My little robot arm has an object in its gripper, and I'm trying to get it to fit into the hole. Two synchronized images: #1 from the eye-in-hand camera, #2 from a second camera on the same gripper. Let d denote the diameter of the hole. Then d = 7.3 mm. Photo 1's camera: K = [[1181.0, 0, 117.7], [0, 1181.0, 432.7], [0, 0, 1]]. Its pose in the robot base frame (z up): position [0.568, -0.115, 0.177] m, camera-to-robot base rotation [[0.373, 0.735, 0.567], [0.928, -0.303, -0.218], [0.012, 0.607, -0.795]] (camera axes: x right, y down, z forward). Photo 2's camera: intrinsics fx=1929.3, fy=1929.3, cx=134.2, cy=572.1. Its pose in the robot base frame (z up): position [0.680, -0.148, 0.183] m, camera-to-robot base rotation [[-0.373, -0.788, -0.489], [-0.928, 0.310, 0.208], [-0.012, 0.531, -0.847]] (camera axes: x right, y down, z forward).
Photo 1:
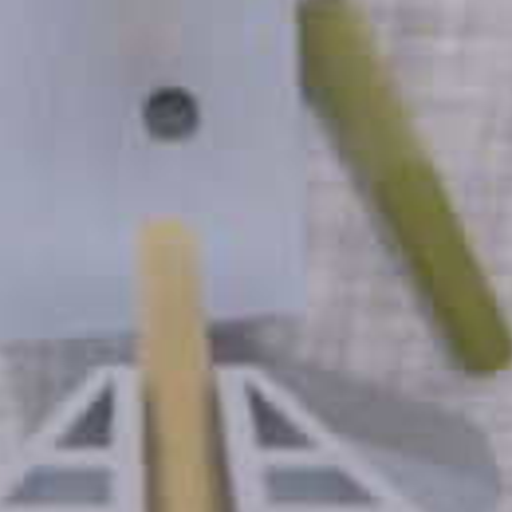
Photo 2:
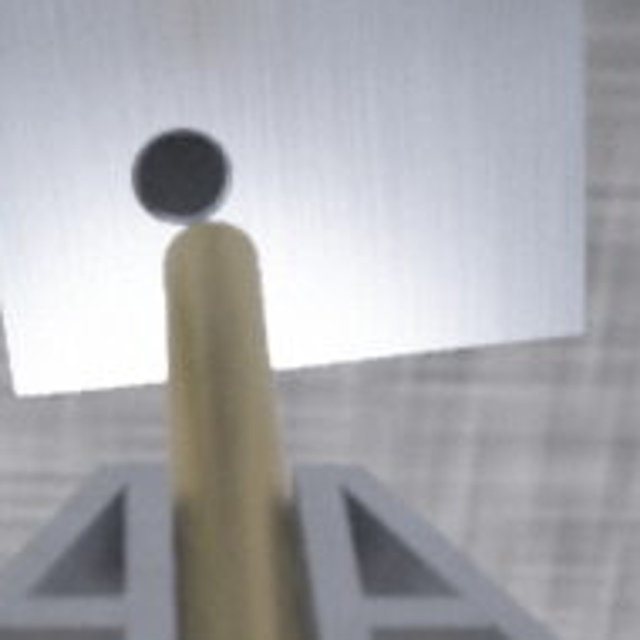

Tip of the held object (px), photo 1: (165, 244)
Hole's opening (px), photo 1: (169, 116)
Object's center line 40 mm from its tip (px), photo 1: (180, 450)
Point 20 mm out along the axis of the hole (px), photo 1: (178, 184)
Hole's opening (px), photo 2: (182, 177)
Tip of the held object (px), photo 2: (211, 265)
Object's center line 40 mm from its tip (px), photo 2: (236, 603)
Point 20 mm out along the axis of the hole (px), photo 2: (184, 275)
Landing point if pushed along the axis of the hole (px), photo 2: (204, 132)
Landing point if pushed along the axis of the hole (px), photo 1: (155, 144)
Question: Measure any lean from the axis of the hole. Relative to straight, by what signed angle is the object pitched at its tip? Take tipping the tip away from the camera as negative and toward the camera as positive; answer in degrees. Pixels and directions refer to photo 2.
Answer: +3°
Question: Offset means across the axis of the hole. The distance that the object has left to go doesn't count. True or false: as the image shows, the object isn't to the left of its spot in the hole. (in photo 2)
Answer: True
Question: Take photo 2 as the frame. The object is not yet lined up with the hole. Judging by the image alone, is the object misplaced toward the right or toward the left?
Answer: Toward the right
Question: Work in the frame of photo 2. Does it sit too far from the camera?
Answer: No.
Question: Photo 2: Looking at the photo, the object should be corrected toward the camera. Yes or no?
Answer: No
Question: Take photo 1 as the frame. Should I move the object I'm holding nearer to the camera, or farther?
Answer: I should move it nearer.
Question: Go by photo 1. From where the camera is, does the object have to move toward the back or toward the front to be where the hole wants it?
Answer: front
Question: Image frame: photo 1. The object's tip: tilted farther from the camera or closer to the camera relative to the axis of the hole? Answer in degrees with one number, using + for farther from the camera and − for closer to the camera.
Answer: 3
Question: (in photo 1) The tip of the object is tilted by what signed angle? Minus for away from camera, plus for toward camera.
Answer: -3°
